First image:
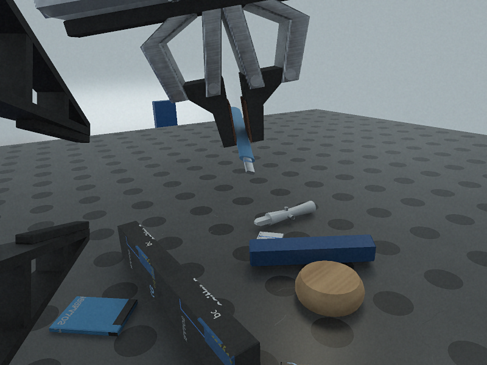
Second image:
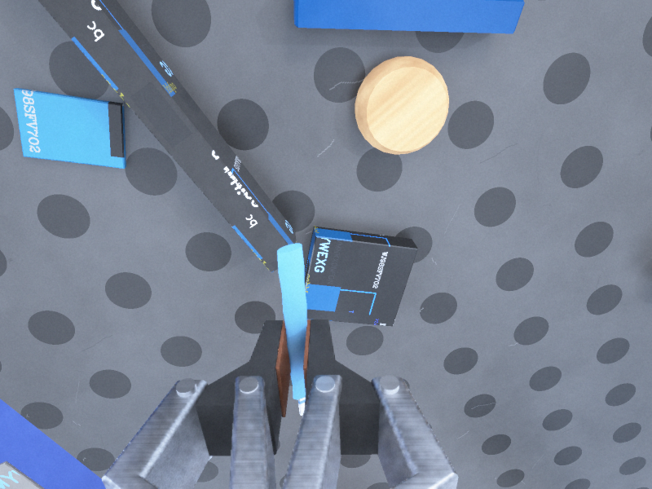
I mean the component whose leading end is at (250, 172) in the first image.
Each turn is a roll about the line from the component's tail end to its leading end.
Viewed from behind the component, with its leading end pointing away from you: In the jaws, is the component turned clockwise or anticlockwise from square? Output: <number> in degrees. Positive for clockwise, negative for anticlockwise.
-26
